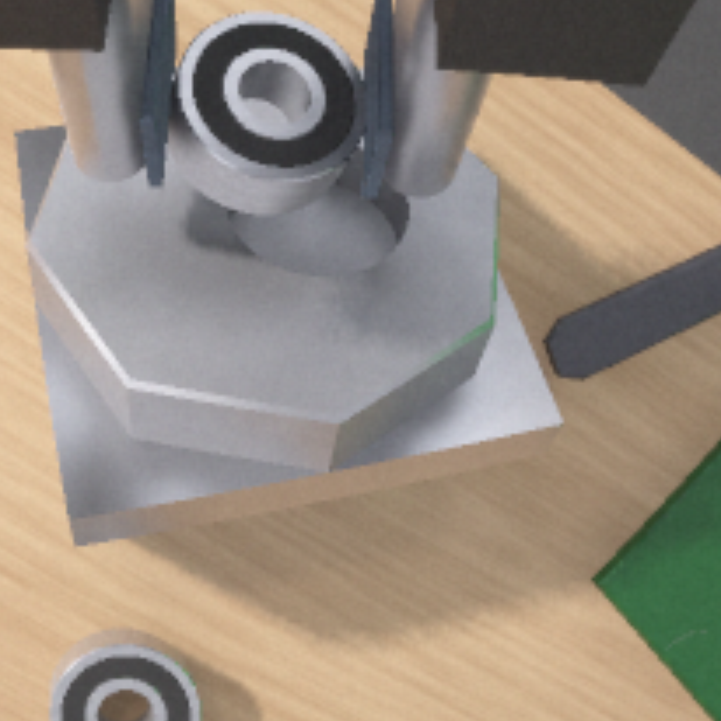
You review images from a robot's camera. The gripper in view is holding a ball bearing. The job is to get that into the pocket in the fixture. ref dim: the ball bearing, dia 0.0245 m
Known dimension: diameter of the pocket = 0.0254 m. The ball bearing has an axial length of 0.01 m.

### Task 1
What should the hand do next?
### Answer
Tilt the ball bearing's back end 12° left and 13° away from the camera, pivoting on its leading end. Move the ball bearing 9 mm right and 1 mm towards the camera. Then push it straight in.

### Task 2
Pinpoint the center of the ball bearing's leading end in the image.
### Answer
[256, 129]

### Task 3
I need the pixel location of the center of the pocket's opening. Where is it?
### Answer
[318, 202]

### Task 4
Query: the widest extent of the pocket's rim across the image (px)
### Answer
183

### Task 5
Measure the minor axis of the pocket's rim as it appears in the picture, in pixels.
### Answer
138

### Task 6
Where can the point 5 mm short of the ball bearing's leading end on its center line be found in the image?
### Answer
[266, 110]

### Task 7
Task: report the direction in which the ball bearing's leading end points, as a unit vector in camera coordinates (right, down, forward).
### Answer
[-0.31, 0.36, 0.88]

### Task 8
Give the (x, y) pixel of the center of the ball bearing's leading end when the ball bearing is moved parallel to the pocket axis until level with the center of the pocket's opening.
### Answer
[251, 191]

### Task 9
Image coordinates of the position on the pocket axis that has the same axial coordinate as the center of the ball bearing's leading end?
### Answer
[328, 141]

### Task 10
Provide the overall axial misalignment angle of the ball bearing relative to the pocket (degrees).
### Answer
18
